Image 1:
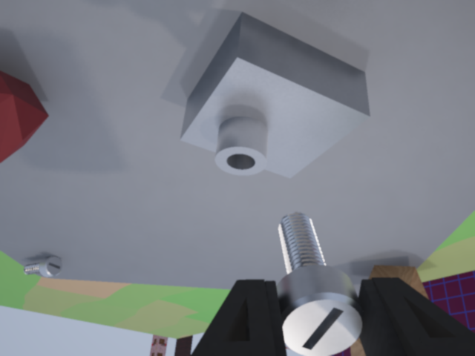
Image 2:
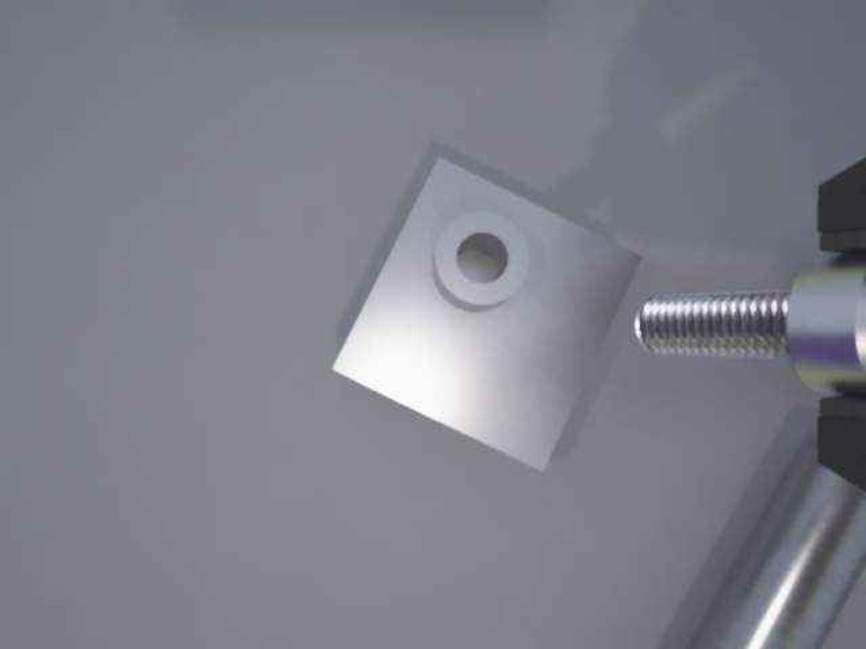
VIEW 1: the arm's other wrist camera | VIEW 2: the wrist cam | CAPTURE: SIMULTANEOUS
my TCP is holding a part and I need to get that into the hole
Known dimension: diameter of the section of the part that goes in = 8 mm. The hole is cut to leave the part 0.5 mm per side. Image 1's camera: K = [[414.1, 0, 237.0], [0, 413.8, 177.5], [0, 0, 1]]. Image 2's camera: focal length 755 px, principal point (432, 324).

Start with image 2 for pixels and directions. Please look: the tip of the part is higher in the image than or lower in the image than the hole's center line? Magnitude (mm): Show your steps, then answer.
Tip at (653, 324), hole at (482, 257)
Gap along the axis ≈ 29.4 mm
Pushed straight in, it lands at (595, 340)
Its miss has a component of 81.9 px down in the image
Scale that way ≈ 5.71 px/mm
Offset = 81.9 / 5.71 = 14.3 mm
=> 14.3 mm lower
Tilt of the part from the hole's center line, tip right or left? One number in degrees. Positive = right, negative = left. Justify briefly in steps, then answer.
Tip at (653, 324)
20 mm back along its center line: (795, 324)
If it were straight, that would be at (715, 307)
The difference has a component of 91.8 px right
At about 8.86 px/mm, that's 91.8 / 8.86 = 10.4 mm
Its rear end leans asin(10.4 / 20) = 31° that way, so its tip points left
=> -31
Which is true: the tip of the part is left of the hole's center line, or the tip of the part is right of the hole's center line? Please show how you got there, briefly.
Tip at (653, 324), hole at (482, 257)
Gap along the axis ≈ 29.4 mm
Pushed straight in, it lands at (595, 340)
Its miss has a component of 112.1 px right
Scale that way ≈ 5.71 px/mm
Offset = 112.1 / 5.71 = 19.6 mm
=> Right
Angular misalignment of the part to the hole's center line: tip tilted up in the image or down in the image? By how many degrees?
4° up
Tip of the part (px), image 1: (294, 224)
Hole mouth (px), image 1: (240, 161)
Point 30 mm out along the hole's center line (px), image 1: (233, 252)
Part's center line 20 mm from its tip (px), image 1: (310, 283)
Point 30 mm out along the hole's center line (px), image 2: (507, 217)
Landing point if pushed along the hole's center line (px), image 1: (295, 126)
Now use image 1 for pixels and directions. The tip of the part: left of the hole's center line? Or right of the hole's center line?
Right
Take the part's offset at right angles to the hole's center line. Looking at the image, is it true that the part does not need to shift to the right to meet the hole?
Yes
